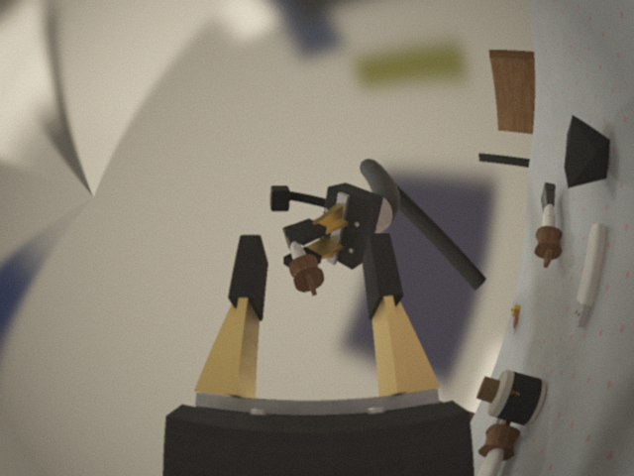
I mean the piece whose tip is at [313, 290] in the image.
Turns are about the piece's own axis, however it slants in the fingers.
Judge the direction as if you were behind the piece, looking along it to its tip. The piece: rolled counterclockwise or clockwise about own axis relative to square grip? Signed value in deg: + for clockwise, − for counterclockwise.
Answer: 19
